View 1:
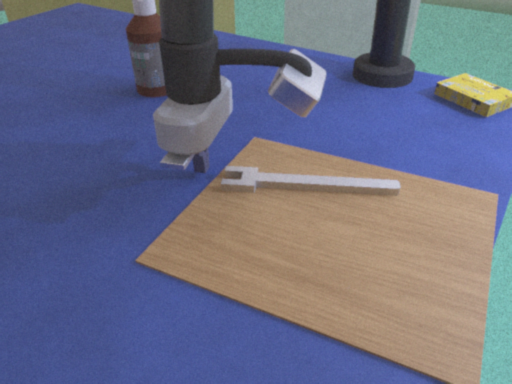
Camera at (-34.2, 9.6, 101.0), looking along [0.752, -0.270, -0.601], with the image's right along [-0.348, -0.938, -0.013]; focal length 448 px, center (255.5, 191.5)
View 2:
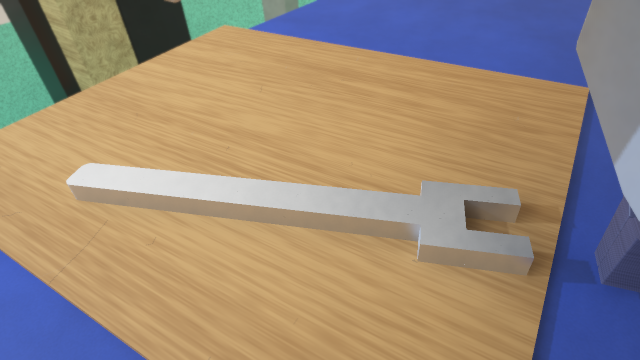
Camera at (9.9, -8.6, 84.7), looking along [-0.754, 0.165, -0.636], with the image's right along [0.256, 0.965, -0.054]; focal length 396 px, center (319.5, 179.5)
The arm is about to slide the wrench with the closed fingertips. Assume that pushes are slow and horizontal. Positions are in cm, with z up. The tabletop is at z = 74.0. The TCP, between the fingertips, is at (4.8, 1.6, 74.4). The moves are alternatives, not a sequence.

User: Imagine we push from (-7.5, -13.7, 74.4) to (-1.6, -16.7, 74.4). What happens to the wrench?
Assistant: It slides, and turns counterclockwise by about 25° (seen from above).

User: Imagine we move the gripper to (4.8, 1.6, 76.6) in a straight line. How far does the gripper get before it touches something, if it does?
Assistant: All the way

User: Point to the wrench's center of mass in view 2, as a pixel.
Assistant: (295, 204)

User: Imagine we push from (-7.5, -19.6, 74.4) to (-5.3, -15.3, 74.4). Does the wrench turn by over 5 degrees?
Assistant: No.

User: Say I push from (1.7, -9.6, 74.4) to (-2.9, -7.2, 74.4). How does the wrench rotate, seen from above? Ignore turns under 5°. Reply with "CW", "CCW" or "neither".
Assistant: CW

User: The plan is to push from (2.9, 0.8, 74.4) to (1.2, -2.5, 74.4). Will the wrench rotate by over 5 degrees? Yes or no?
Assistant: No

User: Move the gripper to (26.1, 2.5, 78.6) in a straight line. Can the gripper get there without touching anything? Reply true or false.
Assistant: false

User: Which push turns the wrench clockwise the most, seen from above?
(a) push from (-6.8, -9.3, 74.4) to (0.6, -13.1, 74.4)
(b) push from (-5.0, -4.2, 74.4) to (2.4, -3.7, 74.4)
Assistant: (b)

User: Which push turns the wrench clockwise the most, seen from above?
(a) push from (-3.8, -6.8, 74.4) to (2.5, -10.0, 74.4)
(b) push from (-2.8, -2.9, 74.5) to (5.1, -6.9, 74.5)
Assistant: (b)

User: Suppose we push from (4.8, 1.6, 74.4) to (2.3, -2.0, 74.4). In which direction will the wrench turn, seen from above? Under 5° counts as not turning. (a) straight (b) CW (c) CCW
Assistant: a

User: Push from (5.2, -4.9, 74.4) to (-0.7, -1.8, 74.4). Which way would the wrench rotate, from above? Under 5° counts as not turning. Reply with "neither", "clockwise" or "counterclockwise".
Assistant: counterclockwise

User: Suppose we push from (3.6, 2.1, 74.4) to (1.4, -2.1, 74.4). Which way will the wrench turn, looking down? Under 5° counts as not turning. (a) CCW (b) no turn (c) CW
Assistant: b

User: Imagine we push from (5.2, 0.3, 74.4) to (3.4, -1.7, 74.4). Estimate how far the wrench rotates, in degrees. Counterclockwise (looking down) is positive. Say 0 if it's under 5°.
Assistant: 0
